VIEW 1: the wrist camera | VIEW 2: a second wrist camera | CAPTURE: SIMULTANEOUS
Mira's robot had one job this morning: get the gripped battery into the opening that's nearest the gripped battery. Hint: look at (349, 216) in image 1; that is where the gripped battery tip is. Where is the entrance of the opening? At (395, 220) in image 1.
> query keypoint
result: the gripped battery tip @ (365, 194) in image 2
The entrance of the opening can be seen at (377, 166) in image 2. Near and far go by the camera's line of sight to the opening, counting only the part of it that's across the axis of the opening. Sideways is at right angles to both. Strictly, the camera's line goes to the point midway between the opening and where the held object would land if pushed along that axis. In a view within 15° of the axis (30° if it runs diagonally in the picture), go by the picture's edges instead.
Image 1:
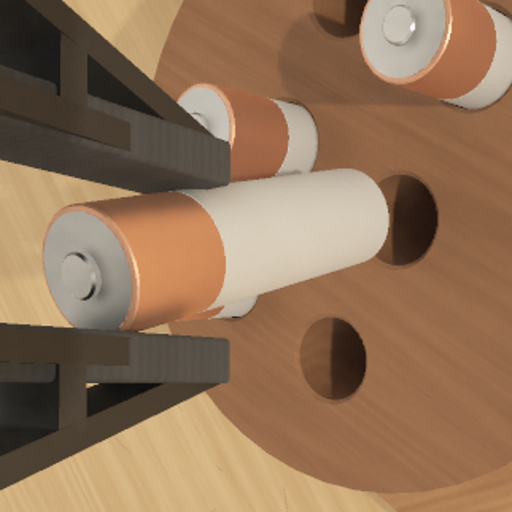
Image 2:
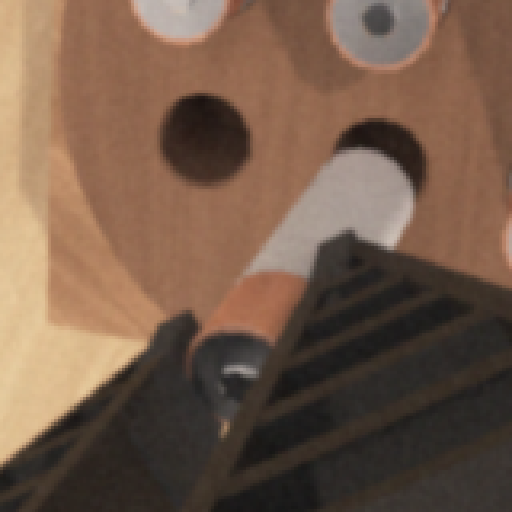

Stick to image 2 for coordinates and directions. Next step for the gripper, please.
Tilt the gripped battery's rear end 5° right and 8° towards the camera, pivoting on its tip. Then slide it straight in.

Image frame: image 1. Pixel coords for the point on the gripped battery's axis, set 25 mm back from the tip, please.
(242, 240)

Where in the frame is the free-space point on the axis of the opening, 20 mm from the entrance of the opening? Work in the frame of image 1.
(321, 214)

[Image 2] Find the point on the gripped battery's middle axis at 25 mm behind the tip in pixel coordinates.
(311, 276)

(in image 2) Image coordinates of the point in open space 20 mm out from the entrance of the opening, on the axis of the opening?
(358, 211)

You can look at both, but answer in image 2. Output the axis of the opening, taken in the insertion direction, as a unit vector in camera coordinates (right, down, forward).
[0.20, -0.36, 0.91]

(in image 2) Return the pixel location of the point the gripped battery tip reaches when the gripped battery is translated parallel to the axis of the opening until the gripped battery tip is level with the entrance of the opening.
(377, 165)

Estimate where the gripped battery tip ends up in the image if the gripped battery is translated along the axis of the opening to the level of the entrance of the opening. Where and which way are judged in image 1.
(395, 220)
